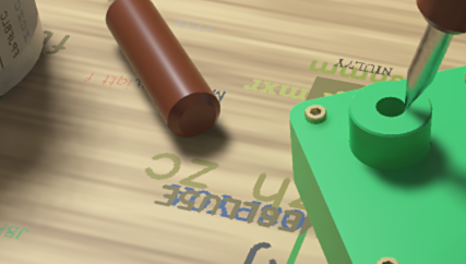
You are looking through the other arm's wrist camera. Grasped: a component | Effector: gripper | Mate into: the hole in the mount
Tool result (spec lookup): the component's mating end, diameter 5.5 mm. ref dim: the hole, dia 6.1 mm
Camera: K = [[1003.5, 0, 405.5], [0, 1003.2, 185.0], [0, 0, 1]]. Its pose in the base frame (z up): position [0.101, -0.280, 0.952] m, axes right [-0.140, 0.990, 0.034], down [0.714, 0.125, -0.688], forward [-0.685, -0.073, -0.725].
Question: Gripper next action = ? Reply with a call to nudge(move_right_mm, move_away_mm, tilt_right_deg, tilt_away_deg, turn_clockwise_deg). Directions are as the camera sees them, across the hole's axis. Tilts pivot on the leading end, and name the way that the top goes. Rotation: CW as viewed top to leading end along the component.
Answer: nudge(-3.1, 0.2, -18, -6, 0)

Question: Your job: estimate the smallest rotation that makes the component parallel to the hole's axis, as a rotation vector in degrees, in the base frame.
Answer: [17, 7, 0]

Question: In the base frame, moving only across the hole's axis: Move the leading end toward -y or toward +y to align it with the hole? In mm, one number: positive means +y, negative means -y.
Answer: -3.1

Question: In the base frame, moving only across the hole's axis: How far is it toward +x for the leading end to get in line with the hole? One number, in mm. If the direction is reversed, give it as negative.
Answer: 0.2

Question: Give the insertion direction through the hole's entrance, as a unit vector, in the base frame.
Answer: [0.00, 0.00, -1.00]
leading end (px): [406, 106]
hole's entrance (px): [390, 106]
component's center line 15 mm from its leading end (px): [432, 48]
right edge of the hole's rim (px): [405, 107]
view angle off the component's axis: 56°
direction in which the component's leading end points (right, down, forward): [-0.34, 0.71, 0.62]
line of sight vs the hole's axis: 48°

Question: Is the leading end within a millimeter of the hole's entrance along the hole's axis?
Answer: yes
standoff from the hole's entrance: 0.3 mm
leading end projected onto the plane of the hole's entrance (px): [406, 108]
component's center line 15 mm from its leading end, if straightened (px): [408, 48]
